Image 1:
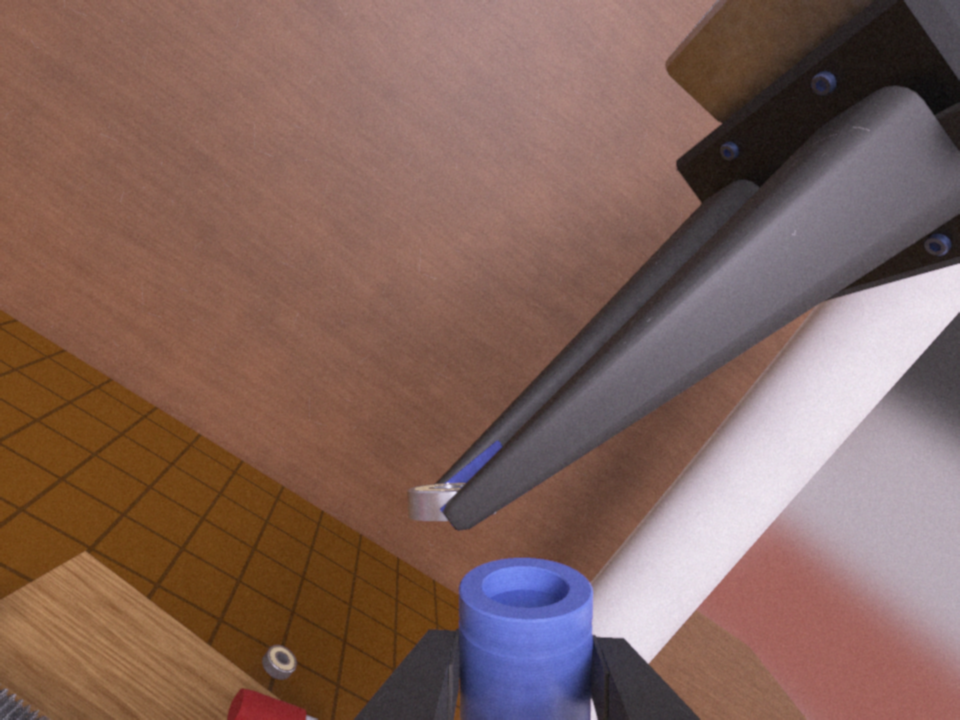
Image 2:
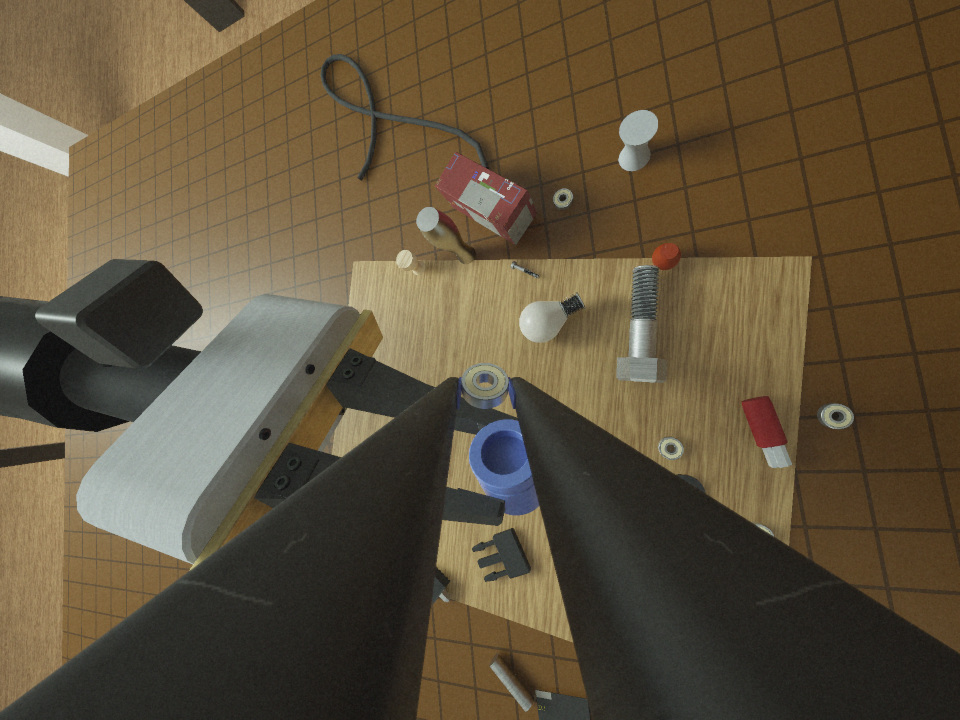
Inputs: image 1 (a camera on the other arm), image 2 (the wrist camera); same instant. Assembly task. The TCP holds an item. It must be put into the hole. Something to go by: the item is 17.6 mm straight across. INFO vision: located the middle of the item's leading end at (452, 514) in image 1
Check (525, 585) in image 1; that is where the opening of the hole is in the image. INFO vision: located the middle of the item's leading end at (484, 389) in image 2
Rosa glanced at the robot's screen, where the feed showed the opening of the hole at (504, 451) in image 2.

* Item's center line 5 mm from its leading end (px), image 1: (451, 488)
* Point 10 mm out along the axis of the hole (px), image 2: (500, 438)
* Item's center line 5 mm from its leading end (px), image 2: (485, 381)
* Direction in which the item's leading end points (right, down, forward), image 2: [0.00, 0.67, 0.74]
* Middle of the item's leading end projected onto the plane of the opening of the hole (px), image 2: (494, 415)
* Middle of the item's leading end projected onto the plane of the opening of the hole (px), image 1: (453, 602)

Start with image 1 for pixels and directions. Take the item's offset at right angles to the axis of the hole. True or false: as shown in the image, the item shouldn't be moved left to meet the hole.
True

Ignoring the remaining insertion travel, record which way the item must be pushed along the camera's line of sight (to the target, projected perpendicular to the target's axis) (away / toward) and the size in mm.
Away, 7 mm

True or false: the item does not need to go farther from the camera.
False

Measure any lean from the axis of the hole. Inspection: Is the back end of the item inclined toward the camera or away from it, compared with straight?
The back end is inclined 13° away from the camera.

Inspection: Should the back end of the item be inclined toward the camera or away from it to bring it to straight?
The back end should be inclined 13° toward the camera.
